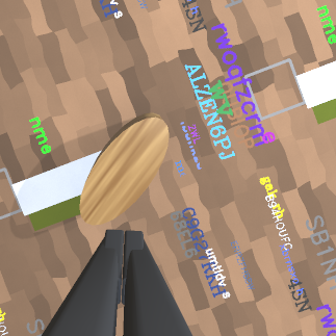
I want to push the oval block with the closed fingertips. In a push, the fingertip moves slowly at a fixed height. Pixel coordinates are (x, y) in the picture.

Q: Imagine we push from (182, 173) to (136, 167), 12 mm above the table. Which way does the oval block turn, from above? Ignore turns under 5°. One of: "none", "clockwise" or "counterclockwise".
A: none
